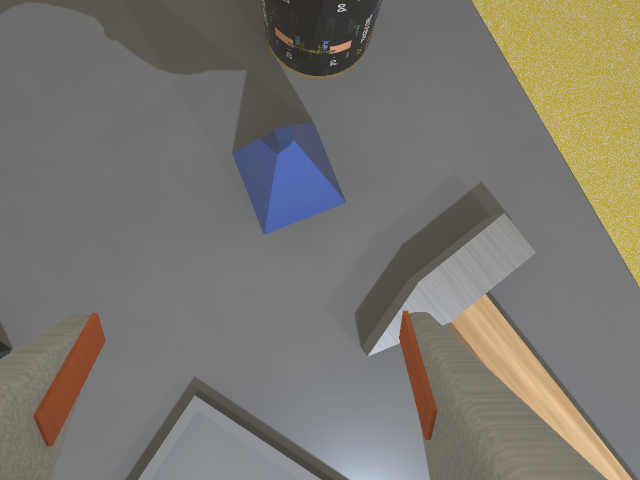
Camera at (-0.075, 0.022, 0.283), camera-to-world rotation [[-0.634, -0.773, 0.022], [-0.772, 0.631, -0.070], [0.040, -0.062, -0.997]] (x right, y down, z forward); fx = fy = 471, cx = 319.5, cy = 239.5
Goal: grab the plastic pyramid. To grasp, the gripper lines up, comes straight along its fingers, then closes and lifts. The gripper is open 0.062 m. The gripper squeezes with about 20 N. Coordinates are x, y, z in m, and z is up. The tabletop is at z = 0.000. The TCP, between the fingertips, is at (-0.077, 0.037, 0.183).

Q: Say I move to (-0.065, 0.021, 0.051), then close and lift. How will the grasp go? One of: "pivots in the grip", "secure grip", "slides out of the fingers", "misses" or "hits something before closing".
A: misses
